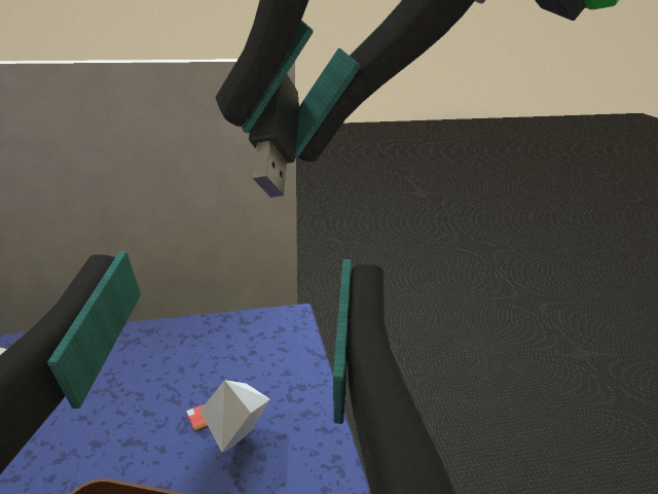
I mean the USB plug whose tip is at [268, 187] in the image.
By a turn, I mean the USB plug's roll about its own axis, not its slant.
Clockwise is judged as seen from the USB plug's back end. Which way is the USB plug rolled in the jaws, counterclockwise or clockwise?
counterclockwise
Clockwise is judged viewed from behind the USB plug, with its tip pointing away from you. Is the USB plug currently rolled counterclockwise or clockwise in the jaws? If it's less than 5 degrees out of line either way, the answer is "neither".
counterclockwise
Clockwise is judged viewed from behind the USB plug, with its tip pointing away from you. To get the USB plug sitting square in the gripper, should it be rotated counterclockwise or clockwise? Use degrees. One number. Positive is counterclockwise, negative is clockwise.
-28
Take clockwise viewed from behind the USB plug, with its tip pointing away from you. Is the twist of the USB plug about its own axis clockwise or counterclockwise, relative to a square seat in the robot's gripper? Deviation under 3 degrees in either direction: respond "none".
counterclockwise
